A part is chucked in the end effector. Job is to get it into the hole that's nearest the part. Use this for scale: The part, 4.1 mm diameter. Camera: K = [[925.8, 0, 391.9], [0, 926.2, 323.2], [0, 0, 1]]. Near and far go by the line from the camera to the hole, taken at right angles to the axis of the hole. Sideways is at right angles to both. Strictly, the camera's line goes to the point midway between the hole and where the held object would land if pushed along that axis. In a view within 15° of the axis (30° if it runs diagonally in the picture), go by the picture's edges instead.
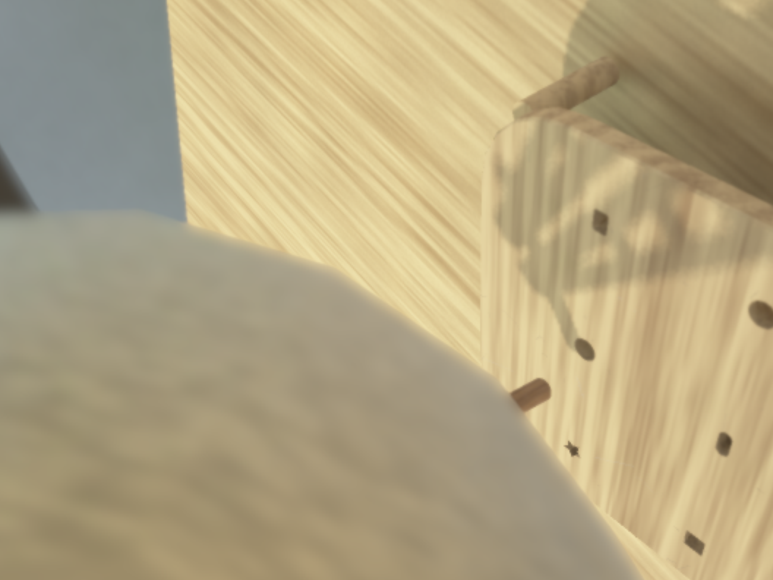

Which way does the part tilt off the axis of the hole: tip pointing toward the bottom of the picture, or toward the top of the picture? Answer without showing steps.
down
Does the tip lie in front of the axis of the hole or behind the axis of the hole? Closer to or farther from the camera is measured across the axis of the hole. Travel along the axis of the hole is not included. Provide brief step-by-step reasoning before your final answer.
Tip at [545, 387], hole at [584, 349]
Gap along the axis ≈ 8.1 mm
Pushed straight in, it lands at [578, 363]
Its miss has a component of 13.2 px away from the viewer
Scale that way ≈ 3.34 px/mm
Offset = 13.2 / 3.34 = 4.0 mm
=> behind
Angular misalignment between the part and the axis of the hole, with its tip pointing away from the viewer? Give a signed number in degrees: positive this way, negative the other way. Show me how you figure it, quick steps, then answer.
If it were straight, the part would be seen about 59° from end-on
It's seen about 64° from end-on
Its rear end leans 64 - 59 = 5° away from the viewer, so its tip points toward the viewer
=> -5
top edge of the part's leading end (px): [541, 379]
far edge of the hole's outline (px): [578, 354]
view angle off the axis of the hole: 56 degrees
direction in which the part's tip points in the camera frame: [0.85, -0.41, 0.34]
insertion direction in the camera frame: [0.76, -0.48, 0.43]
